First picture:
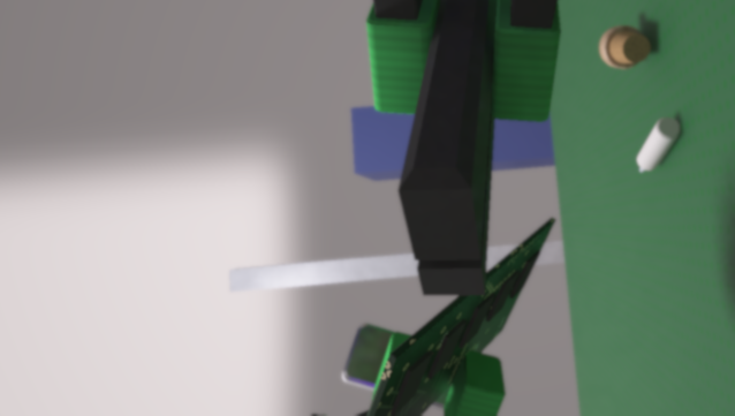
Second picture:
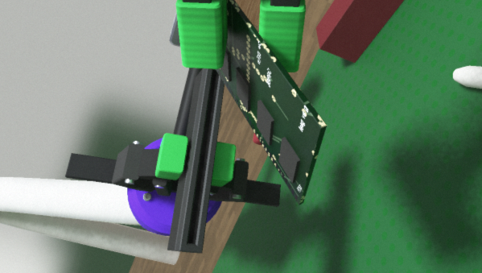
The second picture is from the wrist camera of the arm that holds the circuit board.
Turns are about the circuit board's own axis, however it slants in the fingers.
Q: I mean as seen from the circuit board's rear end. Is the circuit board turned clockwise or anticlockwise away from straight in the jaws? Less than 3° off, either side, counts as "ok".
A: Anticlockwise
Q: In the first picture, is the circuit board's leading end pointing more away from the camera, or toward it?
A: Toward
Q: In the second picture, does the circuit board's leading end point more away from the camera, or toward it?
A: Away
